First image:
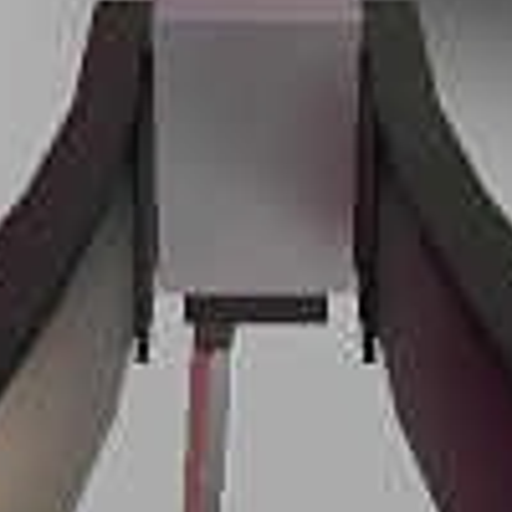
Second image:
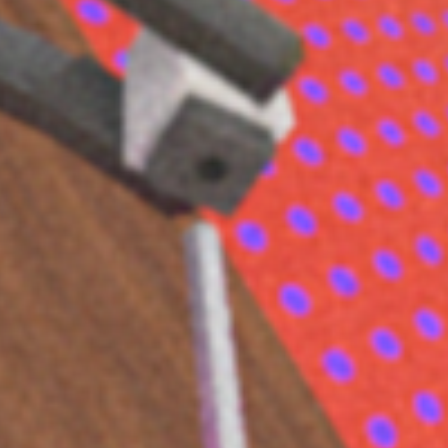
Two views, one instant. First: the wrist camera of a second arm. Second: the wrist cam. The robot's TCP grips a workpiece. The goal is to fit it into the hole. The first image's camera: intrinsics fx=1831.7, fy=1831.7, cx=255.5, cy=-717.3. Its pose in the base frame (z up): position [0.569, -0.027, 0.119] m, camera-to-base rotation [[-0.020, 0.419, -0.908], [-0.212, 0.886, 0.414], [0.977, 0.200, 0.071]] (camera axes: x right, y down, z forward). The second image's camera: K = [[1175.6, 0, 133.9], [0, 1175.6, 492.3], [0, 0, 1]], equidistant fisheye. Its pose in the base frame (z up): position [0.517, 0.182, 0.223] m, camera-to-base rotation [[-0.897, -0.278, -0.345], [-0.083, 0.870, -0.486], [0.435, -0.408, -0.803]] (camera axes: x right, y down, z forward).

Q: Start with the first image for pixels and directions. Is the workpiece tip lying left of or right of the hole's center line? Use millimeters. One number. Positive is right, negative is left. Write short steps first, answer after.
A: Leading end at (215, 332), hole at (256, 259)
Gap along the axis ≈ 7.9 mm
Pushed straight in, it lands at (214, 260)
Its miss has a component of 41.5 px left
Scale that way ≈ 13.63 px/mm
Offset = 41.5 / 13.63 = 3.0 mm
=> -3.0

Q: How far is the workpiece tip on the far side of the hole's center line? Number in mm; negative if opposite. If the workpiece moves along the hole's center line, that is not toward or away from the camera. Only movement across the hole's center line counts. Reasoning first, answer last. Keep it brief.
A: The first image: leading end at (215, 332), hole at (256, 259)
The second image: leading end at (200, 235), hole at (211, 170)
Let g be the gap along the axis, d the offset away from the first image's camera, and s the offset to the right in the first image
s ≈ -3.0 mm
In the first image it looks 4.9 mm out along the axis: 0.6 g - 0.8 d - 0.01 s = 4.9
In the second image it looks 6.5 mm out along the axis: 0.56 g + 0.48 d - 0.67 s = 6.5
Solving: g = 8.1 mm, d = 0.0 mm
=> 0.0

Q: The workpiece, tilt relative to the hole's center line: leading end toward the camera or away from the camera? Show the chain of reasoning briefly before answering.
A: Leading end at (215, 332)
20 mm back along its center line: (205, 485)
If it were straight, that would be at (217, 500)
The difference has a component of 14.4 px away from the camera
At about 12.74 px/mm, that's 14.4 / 12.74 = 1.1 mm
Its rear end leans asin(1.1 / 20) = 3° that way, so its leading end points toward the camera
=> Toward

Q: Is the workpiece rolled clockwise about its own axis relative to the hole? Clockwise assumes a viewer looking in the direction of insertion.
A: No

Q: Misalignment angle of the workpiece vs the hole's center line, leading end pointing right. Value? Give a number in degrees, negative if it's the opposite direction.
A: 3

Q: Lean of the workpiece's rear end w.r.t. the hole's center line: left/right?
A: Left
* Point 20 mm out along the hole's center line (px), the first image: (256, 434)
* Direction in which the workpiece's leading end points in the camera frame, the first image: [0.05, -0.88, -0.47]
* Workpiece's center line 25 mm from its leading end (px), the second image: (222, 422)
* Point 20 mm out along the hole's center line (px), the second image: (224, 290)
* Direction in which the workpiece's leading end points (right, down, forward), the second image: [-0.04, -0.81, 0.59]
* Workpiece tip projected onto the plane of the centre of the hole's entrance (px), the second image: (196, 190)
